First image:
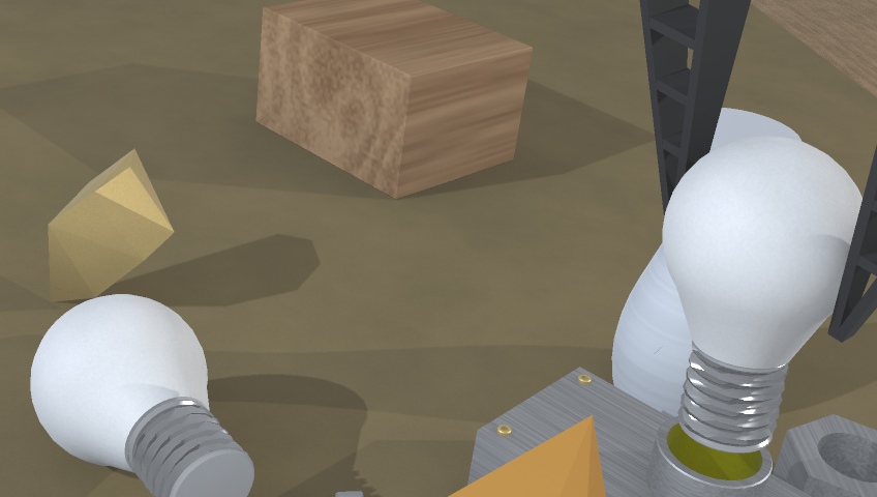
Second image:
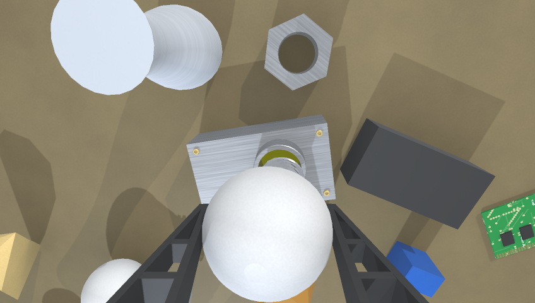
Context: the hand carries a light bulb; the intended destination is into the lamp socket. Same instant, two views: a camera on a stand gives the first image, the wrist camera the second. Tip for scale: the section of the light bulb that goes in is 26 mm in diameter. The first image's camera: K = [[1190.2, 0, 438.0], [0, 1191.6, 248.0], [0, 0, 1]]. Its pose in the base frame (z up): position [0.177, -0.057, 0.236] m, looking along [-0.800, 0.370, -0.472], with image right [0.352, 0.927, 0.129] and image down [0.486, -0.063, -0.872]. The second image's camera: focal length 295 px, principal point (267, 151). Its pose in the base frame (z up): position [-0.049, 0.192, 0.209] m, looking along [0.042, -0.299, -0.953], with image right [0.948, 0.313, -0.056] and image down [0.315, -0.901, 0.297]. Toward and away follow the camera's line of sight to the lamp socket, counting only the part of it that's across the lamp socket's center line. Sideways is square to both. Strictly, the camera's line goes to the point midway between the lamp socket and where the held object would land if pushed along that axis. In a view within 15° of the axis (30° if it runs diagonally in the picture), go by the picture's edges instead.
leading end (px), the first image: (724, 428)
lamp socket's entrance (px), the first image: (714, 448)
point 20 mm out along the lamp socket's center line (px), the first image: (732, 389)
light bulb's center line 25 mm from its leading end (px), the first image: (741, 347)
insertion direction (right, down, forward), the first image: [-0.13, 0.87, 0.47]
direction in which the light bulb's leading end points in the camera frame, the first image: [-0.08, 0.91, 0.40]
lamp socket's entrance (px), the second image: (279, 170)
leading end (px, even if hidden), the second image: (282, 177)
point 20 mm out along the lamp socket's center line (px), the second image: (279, 184)
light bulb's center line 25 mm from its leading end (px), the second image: (277, 196)
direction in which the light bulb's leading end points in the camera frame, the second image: [0.15, -0.28, 0.95]
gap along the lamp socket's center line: 8.4 mm
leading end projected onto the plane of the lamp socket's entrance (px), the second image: (282, 172)
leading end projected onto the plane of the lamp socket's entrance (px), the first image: (717, 453)

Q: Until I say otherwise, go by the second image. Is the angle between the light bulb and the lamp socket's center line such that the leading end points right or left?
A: right

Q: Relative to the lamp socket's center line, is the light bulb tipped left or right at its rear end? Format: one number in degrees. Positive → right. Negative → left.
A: -5

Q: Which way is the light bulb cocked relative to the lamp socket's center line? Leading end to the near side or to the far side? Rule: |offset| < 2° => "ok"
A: ok

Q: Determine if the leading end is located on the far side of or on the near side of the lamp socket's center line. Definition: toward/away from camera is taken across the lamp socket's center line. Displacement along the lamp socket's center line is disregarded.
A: far side

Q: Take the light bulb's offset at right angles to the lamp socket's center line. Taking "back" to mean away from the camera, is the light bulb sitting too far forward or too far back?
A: too far back
